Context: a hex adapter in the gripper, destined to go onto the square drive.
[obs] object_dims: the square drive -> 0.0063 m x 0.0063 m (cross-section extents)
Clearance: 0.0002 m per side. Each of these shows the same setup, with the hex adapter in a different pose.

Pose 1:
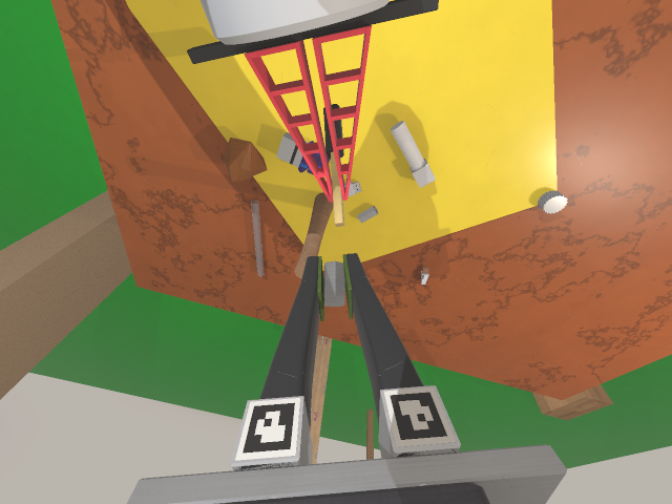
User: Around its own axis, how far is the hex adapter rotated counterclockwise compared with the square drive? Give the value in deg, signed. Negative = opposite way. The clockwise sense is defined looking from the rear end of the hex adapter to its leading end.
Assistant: 9

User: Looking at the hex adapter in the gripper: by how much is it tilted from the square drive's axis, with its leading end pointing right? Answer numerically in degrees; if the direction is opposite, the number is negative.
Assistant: 3

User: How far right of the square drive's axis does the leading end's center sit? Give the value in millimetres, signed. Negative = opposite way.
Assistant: -5.4

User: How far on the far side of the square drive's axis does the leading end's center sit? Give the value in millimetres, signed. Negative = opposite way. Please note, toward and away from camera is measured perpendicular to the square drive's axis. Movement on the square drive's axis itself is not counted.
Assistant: -2.8

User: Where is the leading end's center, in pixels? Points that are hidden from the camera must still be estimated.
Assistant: (334, 264)

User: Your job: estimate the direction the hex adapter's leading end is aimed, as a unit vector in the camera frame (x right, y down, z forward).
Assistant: [0.00, -0.93, 0.36]

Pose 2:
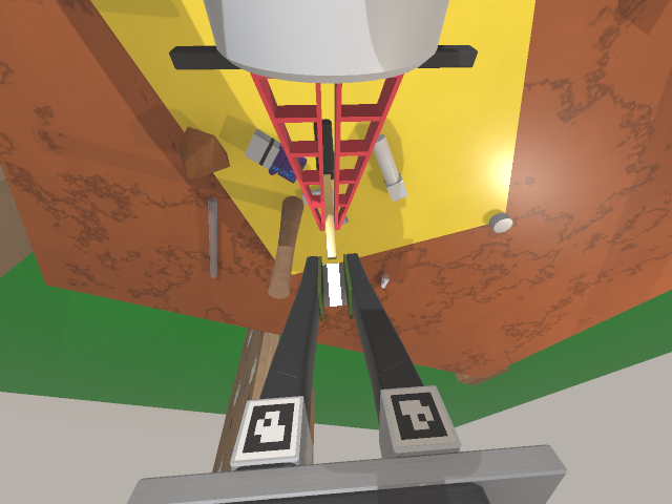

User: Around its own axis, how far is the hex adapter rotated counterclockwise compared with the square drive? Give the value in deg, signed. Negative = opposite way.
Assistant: 0

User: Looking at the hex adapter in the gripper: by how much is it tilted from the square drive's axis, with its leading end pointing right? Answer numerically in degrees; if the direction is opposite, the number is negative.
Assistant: 0

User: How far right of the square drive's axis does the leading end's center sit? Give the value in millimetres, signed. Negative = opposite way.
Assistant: 0.2

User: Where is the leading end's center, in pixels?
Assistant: (332, 264)

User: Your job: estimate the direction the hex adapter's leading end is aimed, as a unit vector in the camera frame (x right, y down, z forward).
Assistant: [-0.08, -0.97, 0.23]

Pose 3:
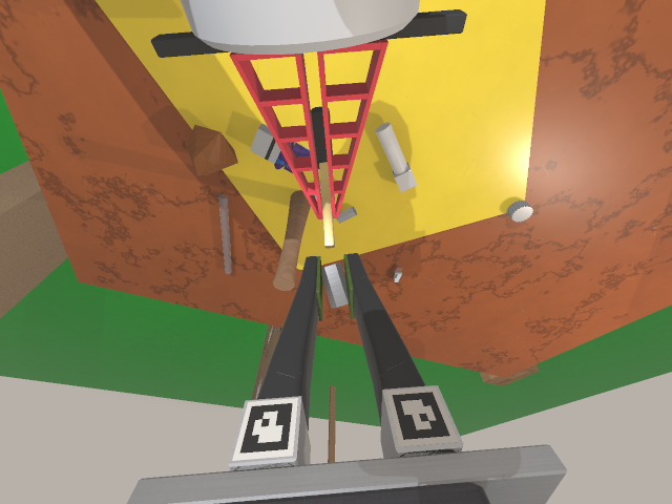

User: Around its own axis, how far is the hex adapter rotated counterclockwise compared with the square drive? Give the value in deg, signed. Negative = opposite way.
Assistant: -4

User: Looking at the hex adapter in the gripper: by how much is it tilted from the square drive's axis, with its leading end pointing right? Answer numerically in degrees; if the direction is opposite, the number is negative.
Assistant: -13

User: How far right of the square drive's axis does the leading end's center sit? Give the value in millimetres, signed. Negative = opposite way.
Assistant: -1.0

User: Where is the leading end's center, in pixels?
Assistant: (329, 265)

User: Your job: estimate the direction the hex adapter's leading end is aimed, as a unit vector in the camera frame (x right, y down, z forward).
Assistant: [-0.30, -0.95, 0.10]

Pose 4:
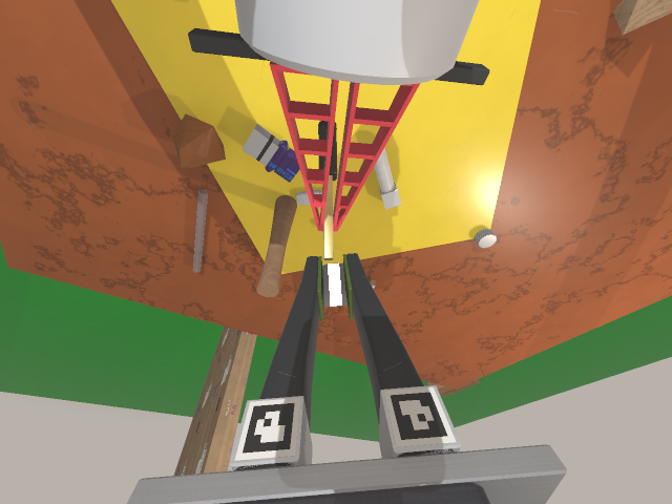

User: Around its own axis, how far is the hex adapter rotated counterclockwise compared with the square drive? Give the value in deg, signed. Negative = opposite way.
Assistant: 2

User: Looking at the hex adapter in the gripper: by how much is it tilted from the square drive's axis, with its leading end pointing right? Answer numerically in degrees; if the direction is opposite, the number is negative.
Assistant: -3

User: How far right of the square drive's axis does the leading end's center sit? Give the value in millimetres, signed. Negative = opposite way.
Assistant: 2.8

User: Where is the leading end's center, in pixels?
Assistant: (333, 264)

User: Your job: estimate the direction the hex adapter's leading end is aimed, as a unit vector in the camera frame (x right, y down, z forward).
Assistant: [-0.07, -0.97, 0.23]
